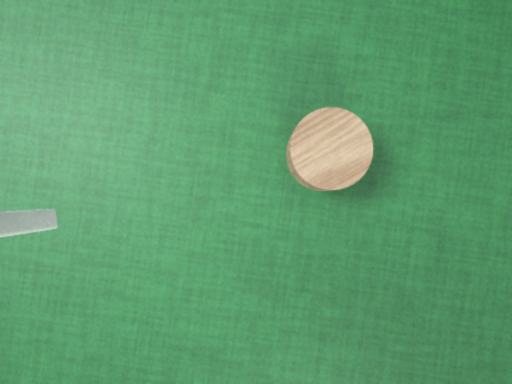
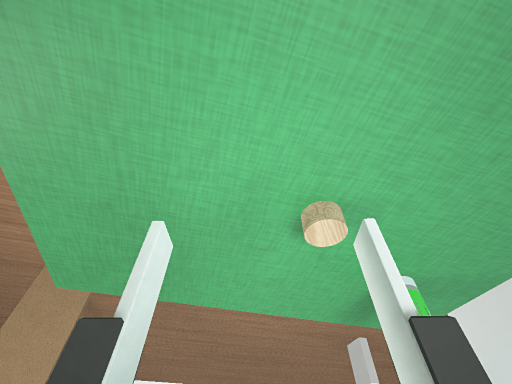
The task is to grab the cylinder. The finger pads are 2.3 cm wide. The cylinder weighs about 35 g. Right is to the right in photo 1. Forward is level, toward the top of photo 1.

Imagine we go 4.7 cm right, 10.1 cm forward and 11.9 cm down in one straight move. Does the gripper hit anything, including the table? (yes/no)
no
